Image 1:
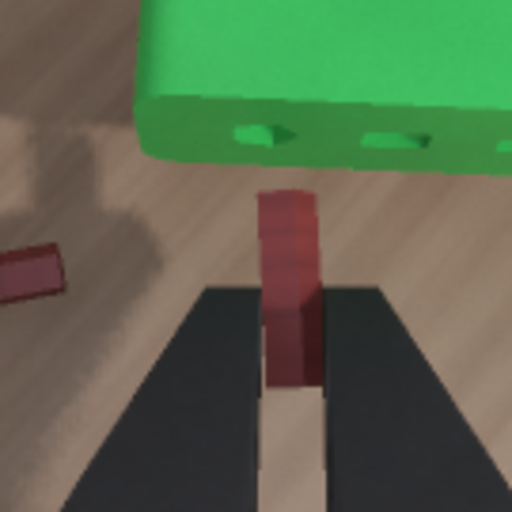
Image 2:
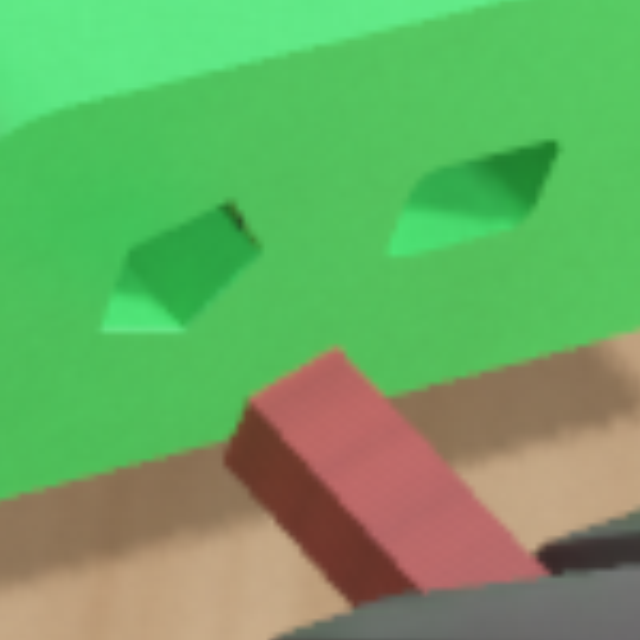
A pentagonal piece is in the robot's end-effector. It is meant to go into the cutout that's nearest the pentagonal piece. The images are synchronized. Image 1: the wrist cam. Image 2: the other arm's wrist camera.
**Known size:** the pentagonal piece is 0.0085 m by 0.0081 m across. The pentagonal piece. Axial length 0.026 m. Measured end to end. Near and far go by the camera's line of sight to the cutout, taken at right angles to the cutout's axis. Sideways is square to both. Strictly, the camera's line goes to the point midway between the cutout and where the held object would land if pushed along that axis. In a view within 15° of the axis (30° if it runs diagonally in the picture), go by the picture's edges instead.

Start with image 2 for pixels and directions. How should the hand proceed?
Swing the pentagonal piece's rear end 6° nearer to the camera, pivoting on its tip. Roll it 4° clockwise, as seen from its rear end. Shift the pentagonal piece 5 mm nearer to the camera. Then guide it straight in.
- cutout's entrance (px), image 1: (263, 135)
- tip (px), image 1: (283, 194)
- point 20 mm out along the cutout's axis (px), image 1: (259, 281)
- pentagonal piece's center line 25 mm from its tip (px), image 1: (293, 380)
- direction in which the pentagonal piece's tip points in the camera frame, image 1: [-0.05, -0.97, 0.22]
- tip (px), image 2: (292, 406)
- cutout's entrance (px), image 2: (181, 273)
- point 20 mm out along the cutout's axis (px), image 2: (417, 541)
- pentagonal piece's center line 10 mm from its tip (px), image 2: (419, 547)
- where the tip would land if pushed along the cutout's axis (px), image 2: (212, 315)
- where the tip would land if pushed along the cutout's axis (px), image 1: (284, 144)
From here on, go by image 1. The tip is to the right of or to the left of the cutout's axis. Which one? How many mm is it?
right, 3 mm
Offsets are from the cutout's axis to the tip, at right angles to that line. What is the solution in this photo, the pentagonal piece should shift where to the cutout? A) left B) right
A
